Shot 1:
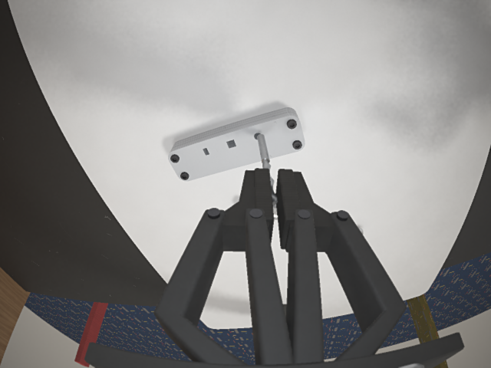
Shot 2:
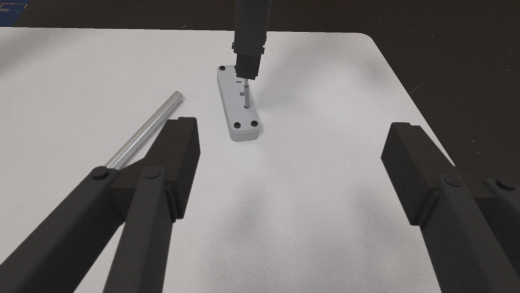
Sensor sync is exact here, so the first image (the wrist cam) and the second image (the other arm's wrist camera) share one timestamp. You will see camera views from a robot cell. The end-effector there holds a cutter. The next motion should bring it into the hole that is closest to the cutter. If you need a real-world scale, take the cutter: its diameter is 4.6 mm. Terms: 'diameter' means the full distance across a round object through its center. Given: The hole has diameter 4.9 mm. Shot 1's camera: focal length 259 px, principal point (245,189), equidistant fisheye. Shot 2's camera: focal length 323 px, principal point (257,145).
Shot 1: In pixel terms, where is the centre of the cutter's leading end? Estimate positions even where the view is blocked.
(260,136)

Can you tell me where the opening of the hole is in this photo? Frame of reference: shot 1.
(257,136)

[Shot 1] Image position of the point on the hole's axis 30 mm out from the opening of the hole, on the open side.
(258,161)

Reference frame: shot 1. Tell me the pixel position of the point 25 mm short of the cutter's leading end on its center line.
(265,162)

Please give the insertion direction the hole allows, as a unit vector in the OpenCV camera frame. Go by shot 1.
[0.02, -0.62, 0.79]

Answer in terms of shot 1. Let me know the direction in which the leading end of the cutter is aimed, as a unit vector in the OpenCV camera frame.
[-0.07, -0.71, 0.70]

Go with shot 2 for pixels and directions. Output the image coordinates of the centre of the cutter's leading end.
(247,105)

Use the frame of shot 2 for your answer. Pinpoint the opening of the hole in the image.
(246,106)

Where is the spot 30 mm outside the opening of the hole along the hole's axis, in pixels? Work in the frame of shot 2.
(249,80)

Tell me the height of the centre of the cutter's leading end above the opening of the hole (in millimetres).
3.1

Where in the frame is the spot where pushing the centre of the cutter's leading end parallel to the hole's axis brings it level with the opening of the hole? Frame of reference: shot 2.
(247,108)

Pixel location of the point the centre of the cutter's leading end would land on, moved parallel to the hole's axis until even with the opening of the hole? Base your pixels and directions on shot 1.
(260,134)

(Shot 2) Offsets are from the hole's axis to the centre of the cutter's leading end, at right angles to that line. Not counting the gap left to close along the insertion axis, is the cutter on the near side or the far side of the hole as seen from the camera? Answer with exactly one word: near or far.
near

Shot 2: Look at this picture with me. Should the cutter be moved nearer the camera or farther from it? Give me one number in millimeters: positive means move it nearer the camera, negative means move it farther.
-1.7 mm

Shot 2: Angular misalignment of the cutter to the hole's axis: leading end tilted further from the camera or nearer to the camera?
Further

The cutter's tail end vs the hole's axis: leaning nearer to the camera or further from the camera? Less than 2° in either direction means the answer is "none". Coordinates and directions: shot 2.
Nearer

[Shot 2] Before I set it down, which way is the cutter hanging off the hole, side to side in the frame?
Right

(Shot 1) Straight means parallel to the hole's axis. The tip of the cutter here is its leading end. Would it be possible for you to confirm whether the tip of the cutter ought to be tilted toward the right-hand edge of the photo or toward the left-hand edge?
It ought to be tilted toward the right-hand edge.
